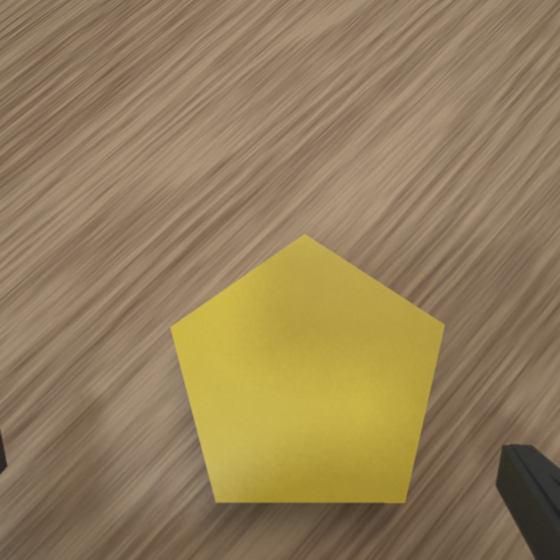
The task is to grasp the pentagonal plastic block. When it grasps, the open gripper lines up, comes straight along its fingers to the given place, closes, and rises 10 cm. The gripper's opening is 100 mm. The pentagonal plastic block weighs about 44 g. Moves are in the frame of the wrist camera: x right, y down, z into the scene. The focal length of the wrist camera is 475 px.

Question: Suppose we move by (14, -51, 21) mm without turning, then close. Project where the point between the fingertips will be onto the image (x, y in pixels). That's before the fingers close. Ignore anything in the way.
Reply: (309, 215)

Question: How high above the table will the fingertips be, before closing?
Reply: 29 mm

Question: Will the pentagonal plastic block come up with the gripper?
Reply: No.
